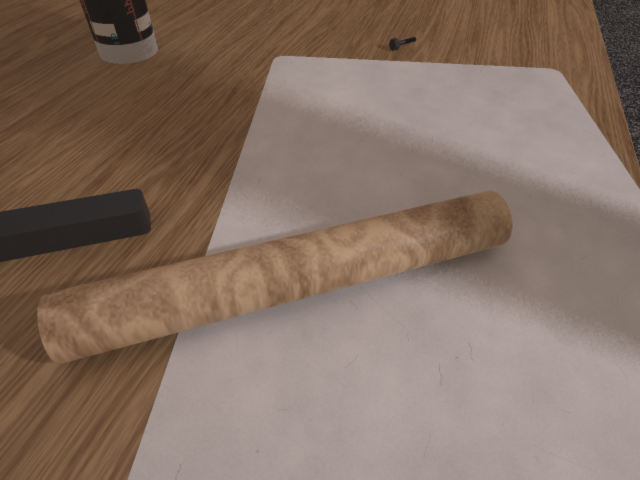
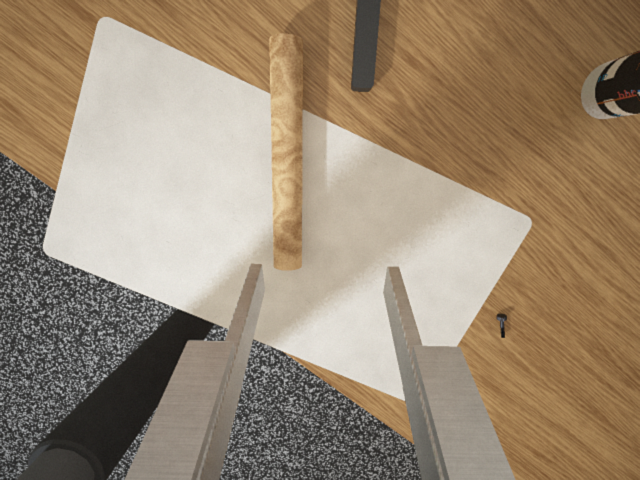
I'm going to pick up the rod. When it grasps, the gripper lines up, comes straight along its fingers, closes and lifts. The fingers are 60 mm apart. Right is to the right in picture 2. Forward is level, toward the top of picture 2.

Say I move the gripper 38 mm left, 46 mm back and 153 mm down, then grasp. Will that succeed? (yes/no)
yes

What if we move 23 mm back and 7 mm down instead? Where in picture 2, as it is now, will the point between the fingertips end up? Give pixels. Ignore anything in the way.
(324, 315)

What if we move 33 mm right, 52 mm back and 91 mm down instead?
(364, 299)

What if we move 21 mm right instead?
(366, 278)

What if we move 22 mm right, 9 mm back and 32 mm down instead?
(360, 273)

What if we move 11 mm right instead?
(345, 278)

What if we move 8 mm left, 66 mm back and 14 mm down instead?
(310, 377)

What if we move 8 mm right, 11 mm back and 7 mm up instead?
(341, 305)
